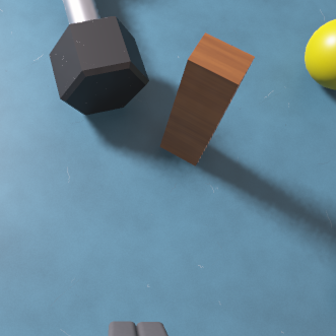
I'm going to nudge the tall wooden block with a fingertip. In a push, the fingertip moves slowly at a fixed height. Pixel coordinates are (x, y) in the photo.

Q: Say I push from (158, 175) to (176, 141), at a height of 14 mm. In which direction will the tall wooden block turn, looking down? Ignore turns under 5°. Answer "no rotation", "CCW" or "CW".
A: CW
